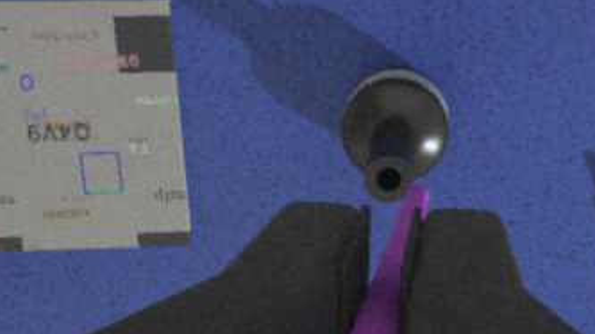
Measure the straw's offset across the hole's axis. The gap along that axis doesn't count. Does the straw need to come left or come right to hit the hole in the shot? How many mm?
Left, 6.3 mm
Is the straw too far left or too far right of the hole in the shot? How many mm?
Right, 6.3 mm
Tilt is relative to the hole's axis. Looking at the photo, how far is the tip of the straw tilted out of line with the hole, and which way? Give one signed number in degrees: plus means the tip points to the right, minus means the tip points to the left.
3°
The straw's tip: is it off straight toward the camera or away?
Away, by 11°.
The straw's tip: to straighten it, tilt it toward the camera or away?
Toward, by 11°.
